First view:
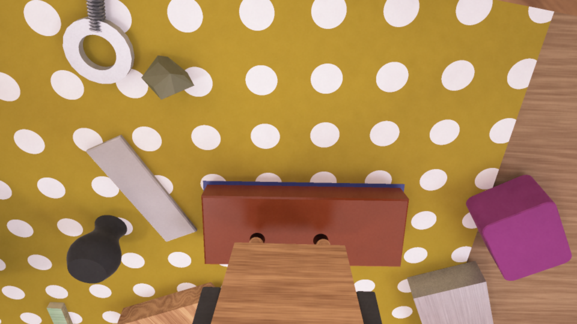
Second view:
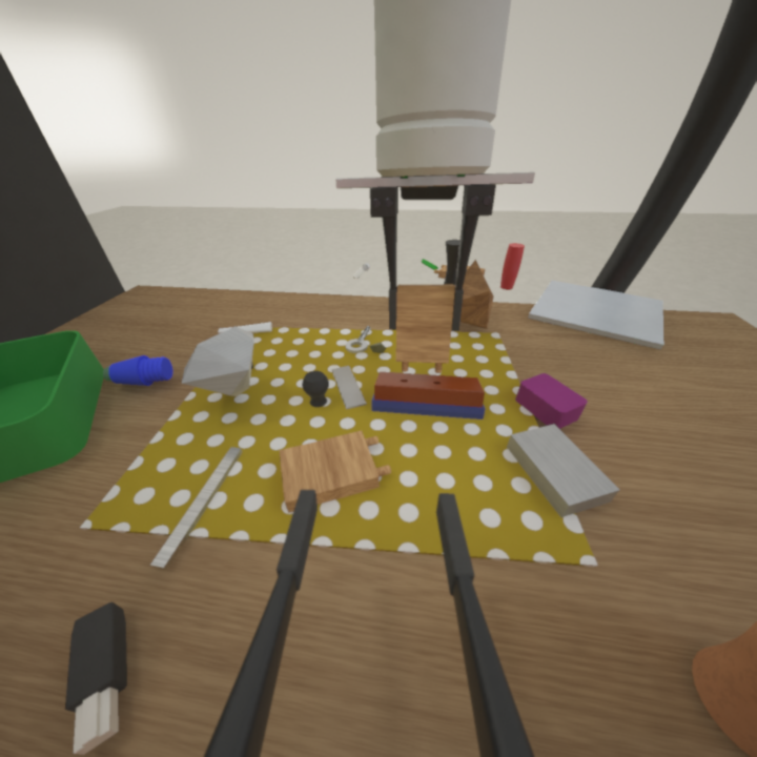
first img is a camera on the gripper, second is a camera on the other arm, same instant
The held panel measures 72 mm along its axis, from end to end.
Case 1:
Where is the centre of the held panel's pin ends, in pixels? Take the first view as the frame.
[289, 243]
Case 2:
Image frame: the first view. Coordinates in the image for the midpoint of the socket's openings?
[289, 240]
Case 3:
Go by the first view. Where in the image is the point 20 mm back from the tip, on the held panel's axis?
[289, 270]
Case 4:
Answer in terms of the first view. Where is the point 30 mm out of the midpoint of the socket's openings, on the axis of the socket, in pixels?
[289, 279]
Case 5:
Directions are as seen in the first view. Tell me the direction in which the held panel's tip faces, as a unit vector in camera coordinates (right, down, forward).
[0.02, -0.31, 0.95]
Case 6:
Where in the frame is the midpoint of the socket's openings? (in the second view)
[420, 381]
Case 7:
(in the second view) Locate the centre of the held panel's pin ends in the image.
[421, 371]
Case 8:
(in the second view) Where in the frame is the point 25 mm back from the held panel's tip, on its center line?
[422, 343]
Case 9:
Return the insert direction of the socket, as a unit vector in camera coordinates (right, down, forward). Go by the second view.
[-0.02, 0.93, 0.37]
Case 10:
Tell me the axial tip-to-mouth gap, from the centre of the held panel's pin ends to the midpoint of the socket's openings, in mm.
8
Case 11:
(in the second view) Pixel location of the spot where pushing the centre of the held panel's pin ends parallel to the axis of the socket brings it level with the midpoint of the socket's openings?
[420, 380]
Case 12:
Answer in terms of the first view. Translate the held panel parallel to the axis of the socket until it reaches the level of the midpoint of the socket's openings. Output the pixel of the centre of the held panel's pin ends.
[289, 234]
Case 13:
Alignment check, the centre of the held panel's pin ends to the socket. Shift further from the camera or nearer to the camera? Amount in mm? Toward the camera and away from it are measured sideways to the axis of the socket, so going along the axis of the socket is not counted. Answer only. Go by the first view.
3 mm further
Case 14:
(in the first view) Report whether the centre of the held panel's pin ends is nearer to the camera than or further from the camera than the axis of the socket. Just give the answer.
nearer
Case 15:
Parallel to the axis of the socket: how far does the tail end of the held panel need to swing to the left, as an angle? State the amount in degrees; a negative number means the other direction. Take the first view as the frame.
-1
